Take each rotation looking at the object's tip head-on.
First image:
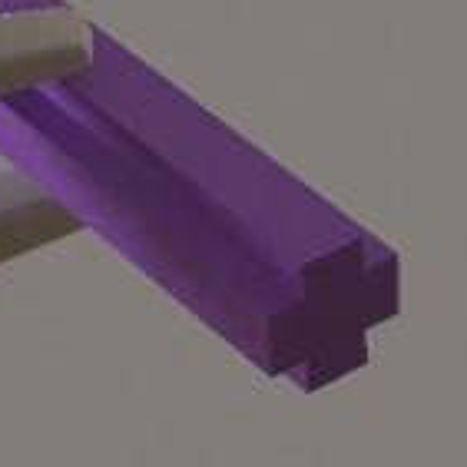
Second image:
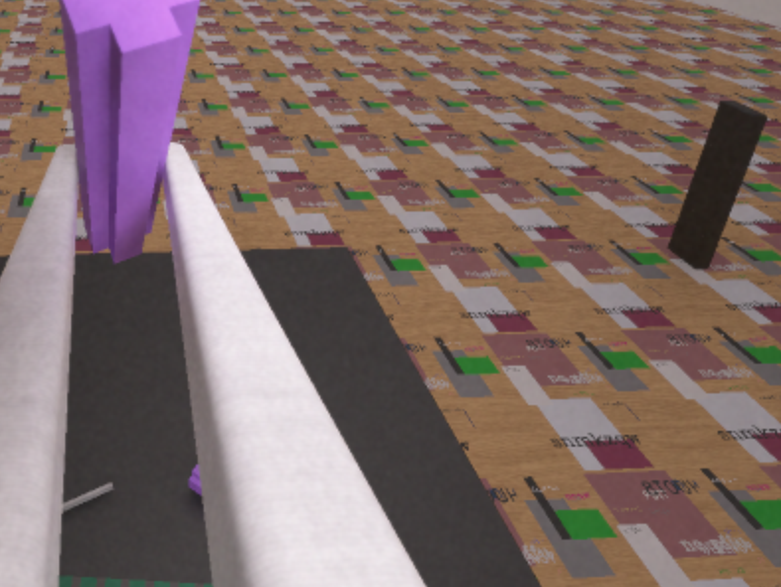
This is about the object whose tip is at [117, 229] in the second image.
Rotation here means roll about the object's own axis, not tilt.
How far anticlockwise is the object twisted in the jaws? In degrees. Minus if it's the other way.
-19
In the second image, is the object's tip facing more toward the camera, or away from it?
away
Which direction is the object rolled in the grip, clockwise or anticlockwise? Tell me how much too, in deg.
clockwise, 19°
